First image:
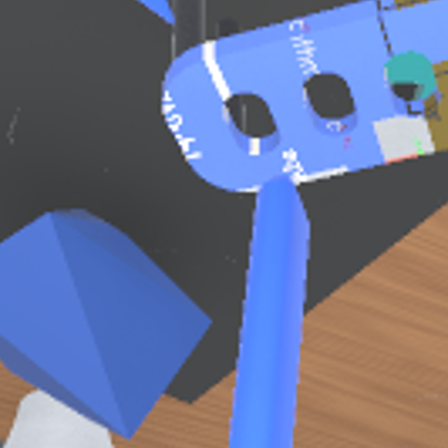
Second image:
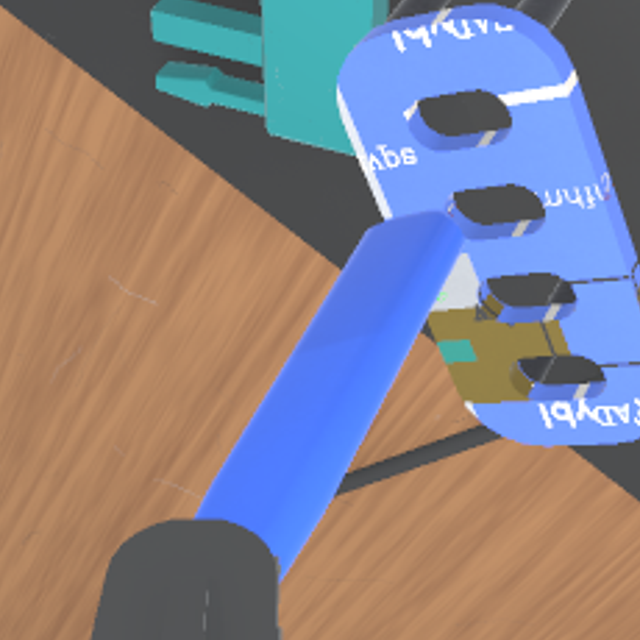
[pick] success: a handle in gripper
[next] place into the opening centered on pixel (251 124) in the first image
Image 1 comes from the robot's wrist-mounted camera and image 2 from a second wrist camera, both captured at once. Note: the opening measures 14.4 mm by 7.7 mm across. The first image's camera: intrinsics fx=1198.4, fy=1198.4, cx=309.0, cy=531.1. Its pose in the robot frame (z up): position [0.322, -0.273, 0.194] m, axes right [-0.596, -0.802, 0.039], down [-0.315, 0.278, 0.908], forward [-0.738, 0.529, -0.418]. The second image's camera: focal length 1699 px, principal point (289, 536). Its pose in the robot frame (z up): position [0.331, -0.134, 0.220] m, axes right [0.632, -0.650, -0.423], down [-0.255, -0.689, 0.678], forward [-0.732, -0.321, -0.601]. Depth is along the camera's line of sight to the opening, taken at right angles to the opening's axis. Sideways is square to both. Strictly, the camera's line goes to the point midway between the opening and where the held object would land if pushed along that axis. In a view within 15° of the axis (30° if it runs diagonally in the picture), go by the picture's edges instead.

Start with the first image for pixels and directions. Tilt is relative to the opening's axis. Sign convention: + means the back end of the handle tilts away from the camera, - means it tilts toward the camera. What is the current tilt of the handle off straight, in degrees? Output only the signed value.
-6
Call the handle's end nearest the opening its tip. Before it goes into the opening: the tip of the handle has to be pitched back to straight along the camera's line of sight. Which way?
Toward the lens
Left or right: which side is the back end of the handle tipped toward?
Left
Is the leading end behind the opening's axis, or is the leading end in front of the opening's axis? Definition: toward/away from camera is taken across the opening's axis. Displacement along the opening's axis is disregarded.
In front
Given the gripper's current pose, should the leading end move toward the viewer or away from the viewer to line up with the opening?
Away
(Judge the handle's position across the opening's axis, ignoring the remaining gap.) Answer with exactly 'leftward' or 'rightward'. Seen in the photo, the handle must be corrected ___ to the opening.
leftward
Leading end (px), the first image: (285, 193)
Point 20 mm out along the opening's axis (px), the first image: (254, 221)
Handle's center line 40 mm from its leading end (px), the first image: (266, 392)
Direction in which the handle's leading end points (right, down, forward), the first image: [0.06, -0.86, 0.51]
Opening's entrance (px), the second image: (458, 121)
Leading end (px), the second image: (421, 226)
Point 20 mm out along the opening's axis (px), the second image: (396, 212)
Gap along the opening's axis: 15 mm
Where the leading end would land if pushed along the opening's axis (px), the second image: (467, 157)
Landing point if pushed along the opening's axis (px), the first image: (282, 120)
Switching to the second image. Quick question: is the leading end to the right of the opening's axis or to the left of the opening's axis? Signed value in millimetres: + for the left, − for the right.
-3
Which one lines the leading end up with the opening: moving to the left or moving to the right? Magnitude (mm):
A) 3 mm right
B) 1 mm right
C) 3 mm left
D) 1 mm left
C
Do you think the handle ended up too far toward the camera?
No
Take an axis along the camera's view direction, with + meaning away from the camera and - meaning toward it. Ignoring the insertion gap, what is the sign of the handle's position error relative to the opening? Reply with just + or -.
+
